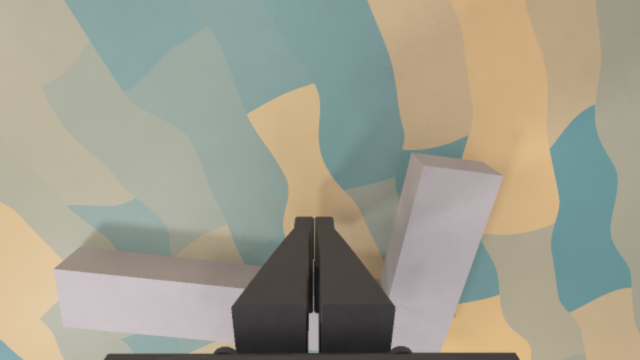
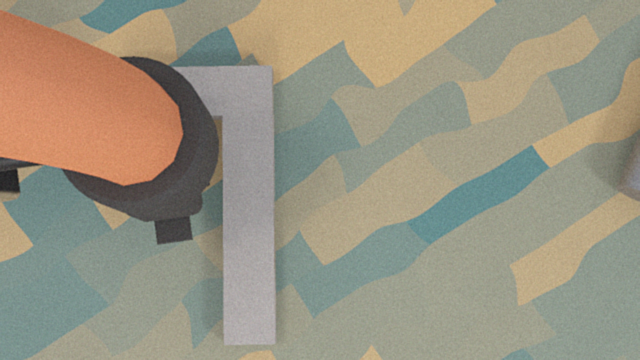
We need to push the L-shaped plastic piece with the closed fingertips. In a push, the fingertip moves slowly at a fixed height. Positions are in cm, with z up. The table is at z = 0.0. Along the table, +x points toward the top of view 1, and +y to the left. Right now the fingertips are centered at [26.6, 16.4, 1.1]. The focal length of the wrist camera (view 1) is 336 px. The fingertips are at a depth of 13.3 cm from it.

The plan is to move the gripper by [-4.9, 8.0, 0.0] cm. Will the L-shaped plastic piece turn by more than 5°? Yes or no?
Yes
